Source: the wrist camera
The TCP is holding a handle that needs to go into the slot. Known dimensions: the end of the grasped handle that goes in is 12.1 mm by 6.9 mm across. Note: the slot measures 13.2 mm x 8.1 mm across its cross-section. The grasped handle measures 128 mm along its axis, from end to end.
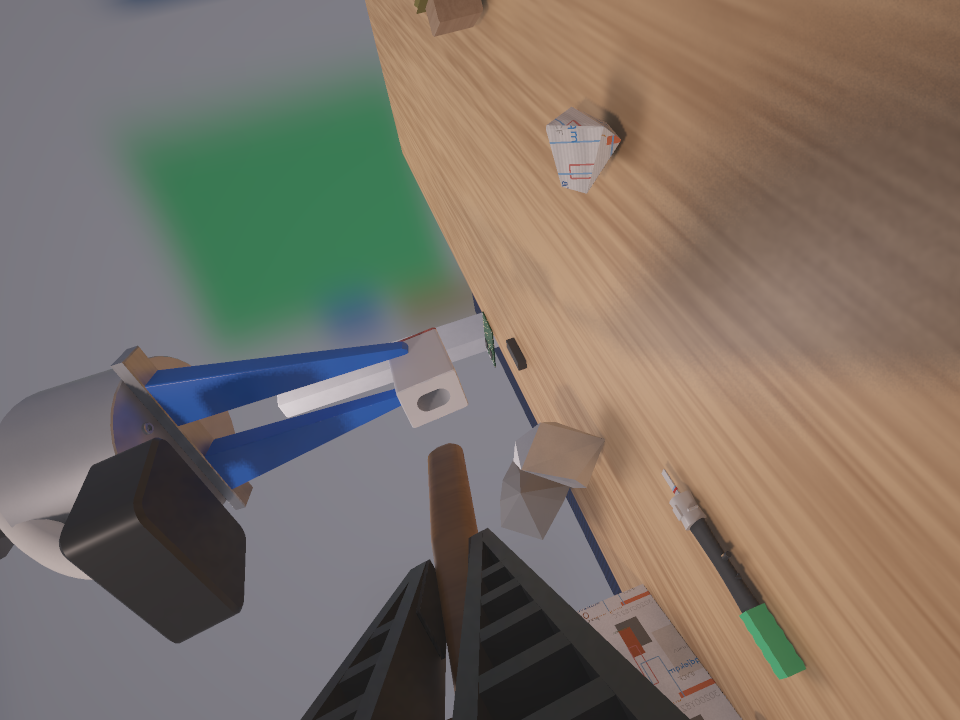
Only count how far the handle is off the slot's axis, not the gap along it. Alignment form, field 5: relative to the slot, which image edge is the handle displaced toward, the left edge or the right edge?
Left edge
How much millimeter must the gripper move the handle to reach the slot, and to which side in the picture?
2.1 mm to the right
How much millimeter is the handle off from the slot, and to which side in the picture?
2.1 mm to the left
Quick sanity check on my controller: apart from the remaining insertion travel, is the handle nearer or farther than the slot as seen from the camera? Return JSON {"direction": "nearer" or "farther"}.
{"direction": "farther"}
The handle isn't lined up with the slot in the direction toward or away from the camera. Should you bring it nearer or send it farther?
Nearer
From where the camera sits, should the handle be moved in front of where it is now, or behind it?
in front
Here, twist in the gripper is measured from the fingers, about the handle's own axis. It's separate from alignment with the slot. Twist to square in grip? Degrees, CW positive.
-6.7°
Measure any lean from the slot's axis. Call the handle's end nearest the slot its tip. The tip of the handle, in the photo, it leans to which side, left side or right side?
right
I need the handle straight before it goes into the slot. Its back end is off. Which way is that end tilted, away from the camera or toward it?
Toward the camera.
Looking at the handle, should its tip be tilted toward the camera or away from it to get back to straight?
toward
